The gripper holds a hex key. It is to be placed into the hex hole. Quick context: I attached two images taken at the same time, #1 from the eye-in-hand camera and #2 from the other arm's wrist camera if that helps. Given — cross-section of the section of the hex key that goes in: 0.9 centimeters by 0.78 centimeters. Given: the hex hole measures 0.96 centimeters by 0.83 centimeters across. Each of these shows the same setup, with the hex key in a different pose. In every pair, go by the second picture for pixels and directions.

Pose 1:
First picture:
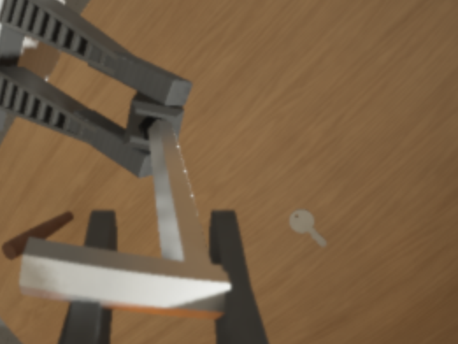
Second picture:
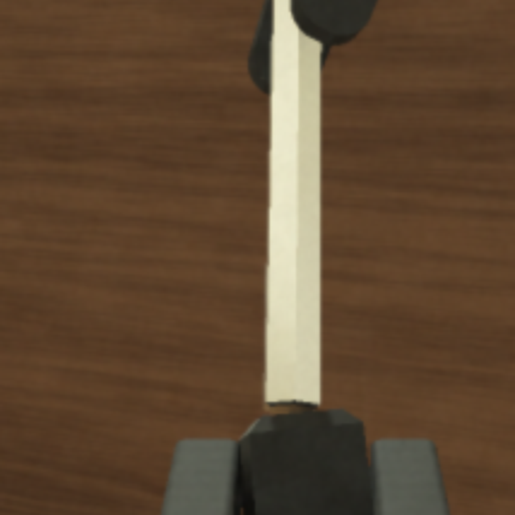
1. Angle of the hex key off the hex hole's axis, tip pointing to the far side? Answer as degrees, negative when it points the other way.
-6.5

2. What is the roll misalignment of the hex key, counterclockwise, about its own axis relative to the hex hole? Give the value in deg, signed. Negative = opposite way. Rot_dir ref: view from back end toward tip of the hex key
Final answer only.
-1.1

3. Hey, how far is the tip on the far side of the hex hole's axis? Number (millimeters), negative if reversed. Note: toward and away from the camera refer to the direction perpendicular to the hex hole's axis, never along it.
+3

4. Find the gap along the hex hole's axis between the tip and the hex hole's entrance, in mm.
1 mm

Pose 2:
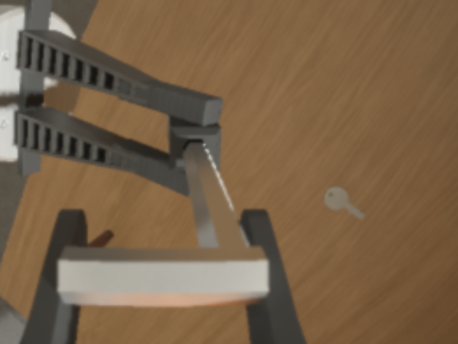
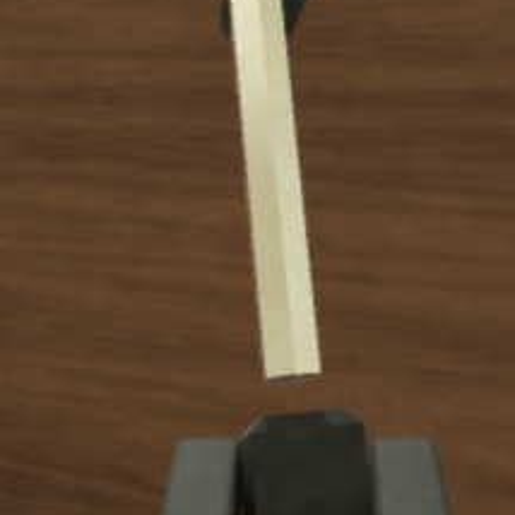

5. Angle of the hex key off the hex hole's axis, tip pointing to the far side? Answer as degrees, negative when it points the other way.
0.0

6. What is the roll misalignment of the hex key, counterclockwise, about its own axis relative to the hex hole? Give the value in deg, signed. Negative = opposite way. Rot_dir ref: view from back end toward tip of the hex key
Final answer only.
0.0

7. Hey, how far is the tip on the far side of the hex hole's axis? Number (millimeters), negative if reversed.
0

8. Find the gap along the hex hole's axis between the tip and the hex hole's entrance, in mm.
5 mm

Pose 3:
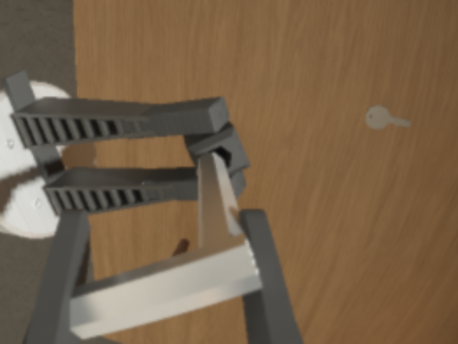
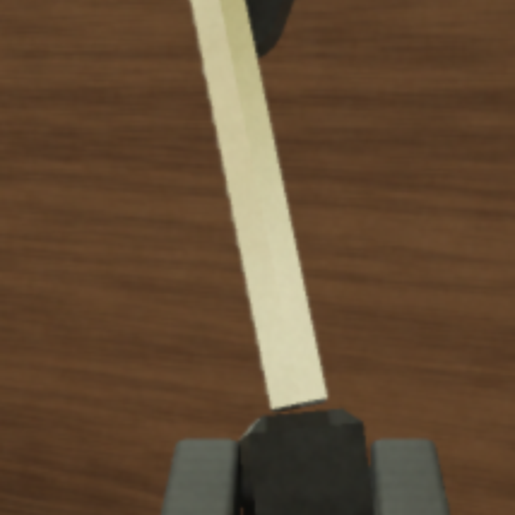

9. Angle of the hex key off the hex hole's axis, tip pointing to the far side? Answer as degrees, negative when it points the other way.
+3.6

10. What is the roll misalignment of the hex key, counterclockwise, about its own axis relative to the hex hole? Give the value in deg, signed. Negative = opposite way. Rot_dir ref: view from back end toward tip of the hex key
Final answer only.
-3.8

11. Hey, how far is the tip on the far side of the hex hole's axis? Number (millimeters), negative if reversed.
-3

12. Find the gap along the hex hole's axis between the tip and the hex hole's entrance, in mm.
1 mm
